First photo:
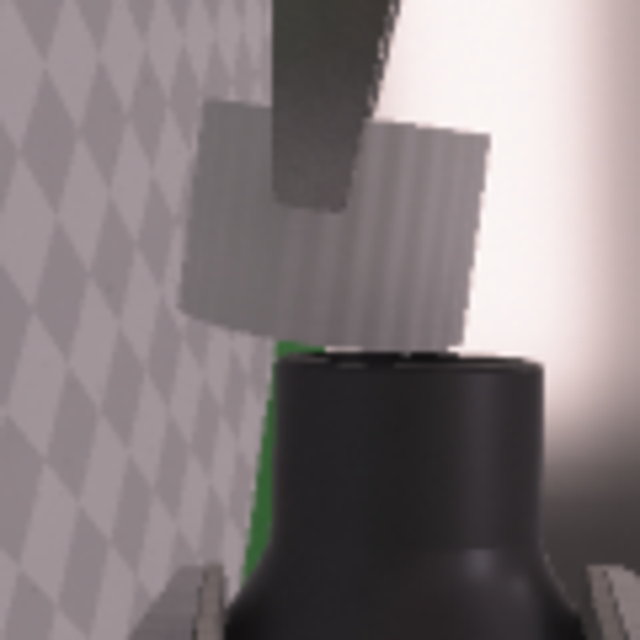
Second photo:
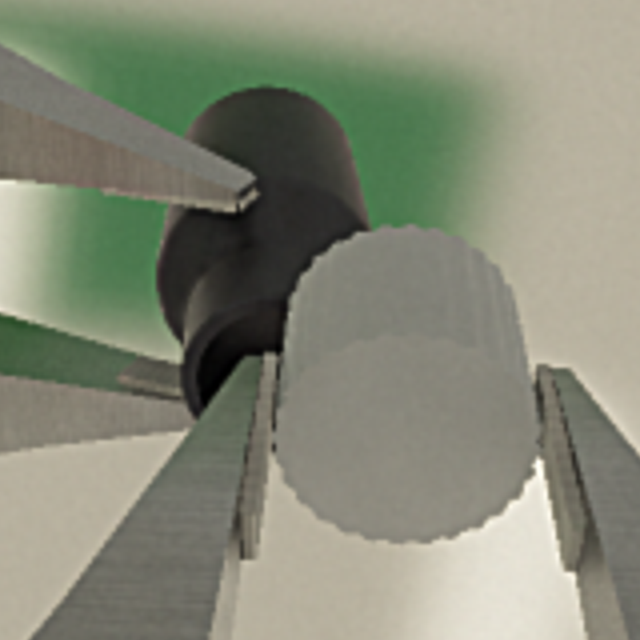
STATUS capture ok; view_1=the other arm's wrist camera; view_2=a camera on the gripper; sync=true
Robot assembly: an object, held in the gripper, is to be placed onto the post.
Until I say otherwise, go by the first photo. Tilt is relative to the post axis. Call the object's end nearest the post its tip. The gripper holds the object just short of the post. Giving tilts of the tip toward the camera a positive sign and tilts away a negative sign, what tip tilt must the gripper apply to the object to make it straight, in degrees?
+7°
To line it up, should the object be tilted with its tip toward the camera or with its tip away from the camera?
Tilt it 7° with its tip toward the camera.
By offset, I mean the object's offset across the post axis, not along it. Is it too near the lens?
No
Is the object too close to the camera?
No.
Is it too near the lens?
No
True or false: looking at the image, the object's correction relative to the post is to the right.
True
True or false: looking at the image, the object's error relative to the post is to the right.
False
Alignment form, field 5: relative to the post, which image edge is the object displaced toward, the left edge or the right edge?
Left edge
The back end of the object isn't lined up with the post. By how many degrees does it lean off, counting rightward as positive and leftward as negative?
+6°
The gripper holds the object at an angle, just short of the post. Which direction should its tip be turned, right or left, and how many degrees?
Right, 6 degrees
